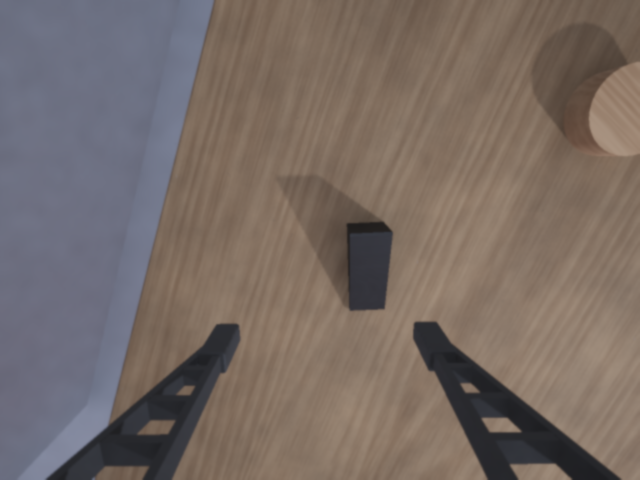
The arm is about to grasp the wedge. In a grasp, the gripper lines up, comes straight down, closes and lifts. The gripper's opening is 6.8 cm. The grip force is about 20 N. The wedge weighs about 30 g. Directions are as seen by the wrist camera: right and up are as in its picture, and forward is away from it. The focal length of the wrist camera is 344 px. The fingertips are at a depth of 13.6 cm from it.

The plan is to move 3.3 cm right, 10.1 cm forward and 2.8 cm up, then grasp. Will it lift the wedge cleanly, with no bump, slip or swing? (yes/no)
yes

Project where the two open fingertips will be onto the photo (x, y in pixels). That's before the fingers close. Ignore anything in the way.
(321, 252) and (420, 250)
